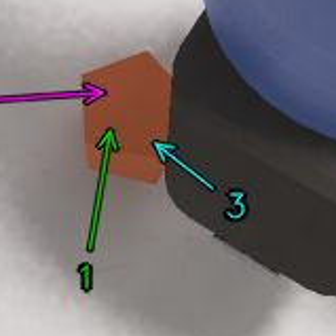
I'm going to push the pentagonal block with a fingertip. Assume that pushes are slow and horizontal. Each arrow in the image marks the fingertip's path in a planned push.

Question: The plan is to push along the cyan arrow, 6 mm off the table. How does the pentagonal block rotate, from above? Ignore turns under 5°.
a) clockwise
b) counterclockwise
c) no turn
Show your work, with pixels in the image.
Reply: The push goes from [212, 188] to [156, 143].
In the image, it goes mostly left.
The center of mass is at [132, 118]. Projected to the push's height, it's at [132, 125].
The push's line passes through the center of mass.
Pushing left, through the center of mass, slides it with almost no turn.
Answer: c
